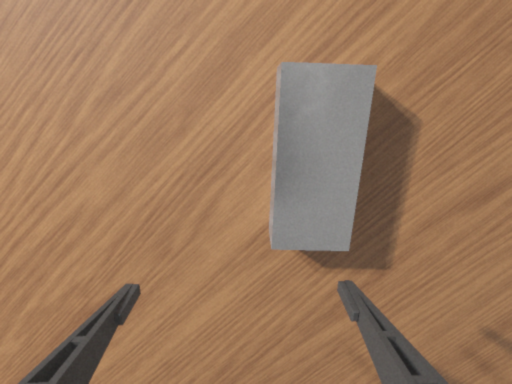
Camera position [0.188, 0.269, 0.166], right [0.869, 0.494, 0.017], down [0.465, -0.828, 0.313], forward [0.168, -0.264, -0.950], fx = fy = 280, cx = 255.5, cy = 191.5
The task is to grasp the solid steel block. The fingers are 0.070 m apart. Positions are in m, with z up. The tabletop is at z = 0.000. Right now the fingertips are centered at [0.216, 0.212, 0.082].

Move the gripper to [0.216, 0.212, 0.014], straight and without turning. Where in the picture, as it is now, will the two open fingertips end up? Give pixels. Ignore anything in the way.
[184, 214] and [303, 212]

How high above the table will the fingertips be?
0.014 m

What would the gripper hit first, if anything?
The solid steel block
